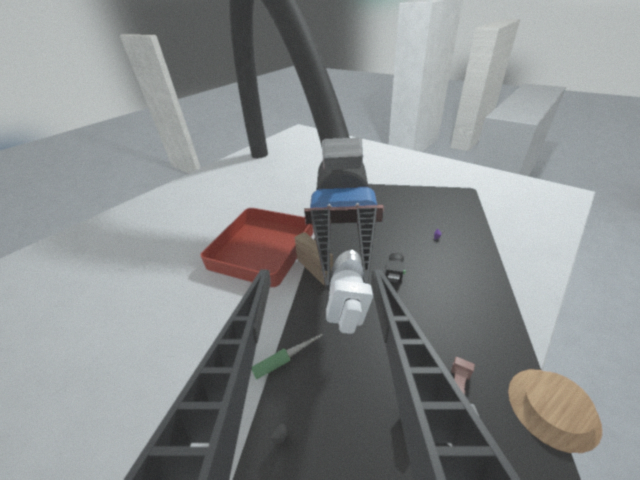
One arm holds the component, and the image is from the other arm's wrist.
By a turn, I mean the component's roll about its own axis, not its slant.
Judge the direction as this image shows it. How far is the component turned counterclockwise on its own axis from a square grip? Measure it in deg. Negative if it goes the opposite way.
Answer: -14
